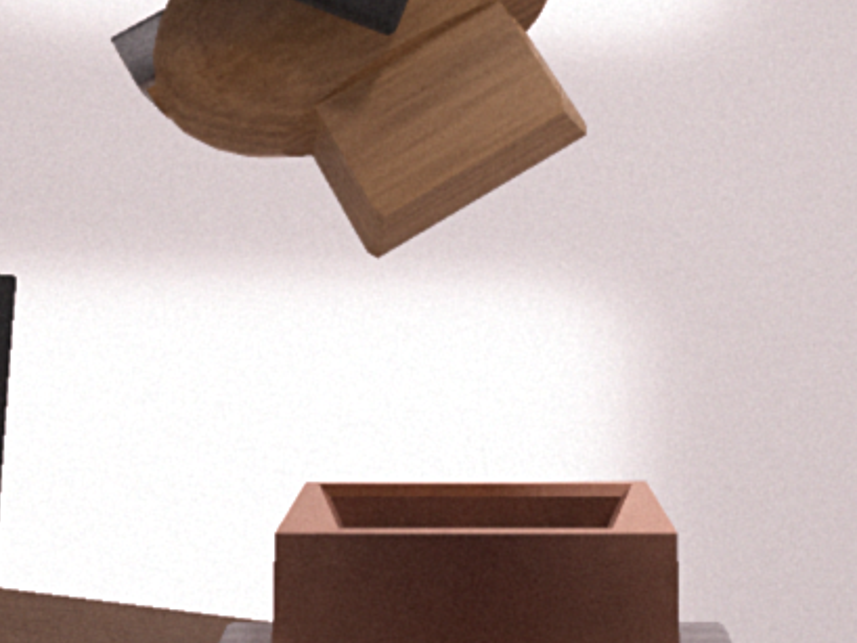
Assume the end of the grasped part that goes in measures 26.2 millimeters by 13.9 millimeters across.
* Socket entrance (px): (475, 504)
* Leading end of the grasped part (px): (479, 180)
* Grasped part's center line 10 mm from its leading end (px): (428, 97)
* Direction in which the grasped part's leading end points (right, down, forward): [0.51, 0.80, -0.31]
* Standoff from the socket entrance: 31.5 mm
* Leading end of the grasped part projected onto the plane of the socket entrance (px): (479, 510)
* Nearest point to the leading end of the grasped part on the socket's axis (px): (475, 180)

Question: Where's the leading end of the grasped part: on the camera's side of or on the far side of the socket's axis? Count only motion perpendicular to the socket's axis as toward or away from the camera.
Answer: Camera's side

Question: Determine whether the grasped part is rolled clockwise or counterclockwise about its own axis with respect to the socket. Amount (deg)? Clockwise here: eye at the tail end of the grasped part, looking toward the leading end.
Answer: 0.0°

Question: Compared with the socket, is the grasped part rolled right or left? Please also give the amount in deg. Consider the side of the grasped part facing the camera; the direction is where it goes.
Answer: 0.0°

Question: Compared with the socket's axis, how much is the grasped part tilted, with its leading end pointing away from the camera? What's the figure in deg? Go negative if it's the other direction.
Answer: -15.3

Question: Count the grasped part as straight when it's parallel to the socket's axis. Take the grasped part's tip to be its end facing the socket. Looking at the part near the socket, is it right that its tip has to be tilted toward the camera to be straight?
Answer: No

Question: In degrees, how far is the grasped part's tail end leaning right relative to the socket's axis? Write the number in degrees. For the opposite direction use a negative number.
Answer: -30.5

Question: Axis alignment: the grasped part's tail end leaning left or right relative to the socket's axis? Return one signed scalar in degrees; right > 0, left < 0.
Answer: -30.5
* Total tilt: 33.8°
